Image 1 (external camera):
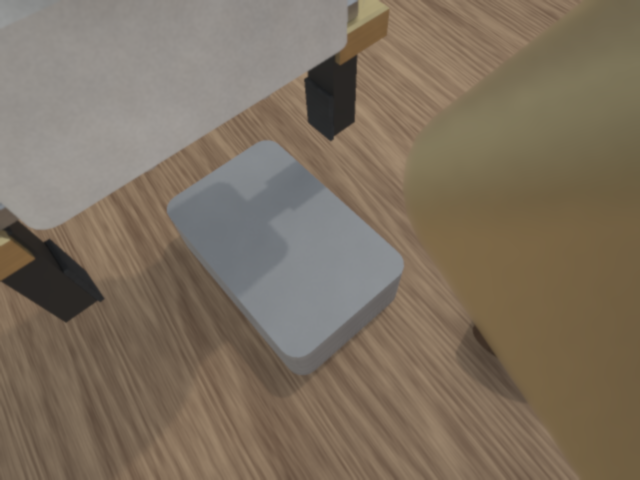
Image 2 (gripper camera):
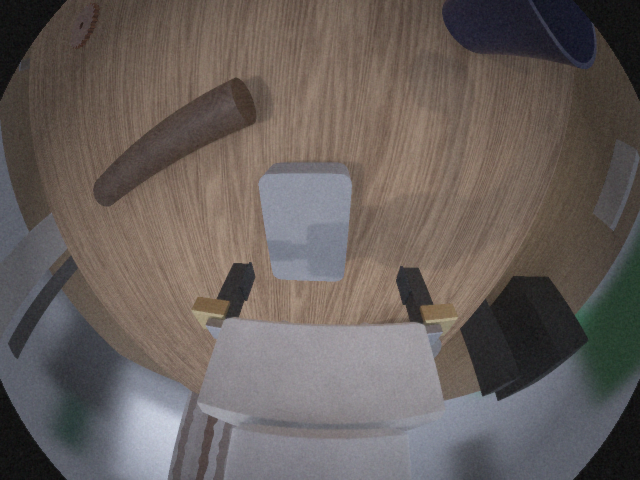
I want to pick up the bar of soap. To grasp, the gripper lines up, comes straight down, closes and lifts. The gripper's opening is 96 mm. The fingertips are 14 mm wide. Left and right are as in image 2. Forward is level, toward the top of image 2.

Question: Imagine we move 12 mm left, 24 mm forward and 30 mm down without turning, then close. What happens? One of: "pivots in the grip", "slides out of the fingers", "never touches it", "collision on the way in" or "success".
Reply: success

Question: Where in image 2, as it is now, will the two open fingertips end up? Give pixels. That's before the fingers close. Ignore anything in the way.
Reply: (243, 215) and (377, 217)

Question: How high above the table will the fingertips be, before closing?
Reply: 16 mm

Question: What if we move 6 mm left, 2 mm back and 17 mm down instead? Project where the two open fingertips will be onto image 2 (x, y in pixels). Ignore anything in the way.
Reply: (253, 256) and (384, 259)

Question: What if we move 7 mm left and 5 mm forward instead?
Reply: (243, 263) and (389, 268)
